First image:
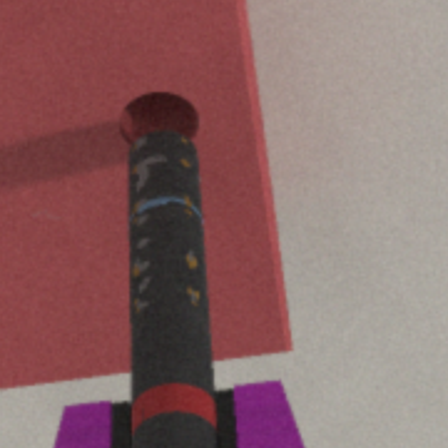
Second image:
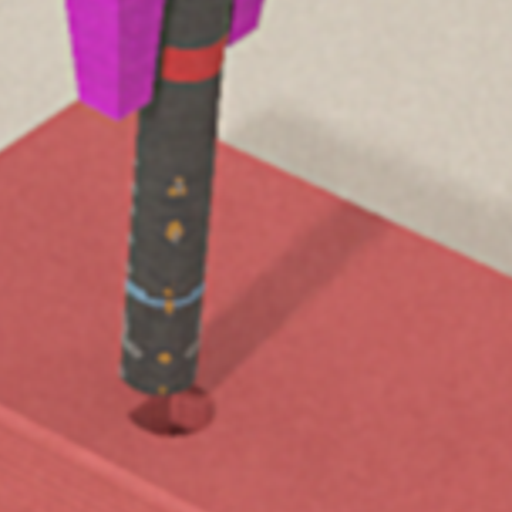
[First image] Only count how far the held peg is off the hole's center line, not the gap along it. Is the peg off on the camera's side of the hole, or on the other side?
the other side

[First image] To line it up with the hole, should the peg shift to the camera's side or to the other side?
the camera's side

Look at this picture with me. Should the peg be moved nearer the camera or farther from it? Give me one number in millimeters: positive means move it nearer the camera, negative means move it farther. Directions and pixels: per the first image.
+1.7 mm

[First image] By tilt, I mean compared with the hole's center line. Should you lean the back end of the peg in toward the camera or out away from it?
away

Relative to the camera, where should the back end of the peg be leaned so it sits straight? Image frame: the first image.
Away from the camera

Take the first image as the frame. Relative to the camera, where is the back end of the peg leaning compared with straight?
Toward the camera
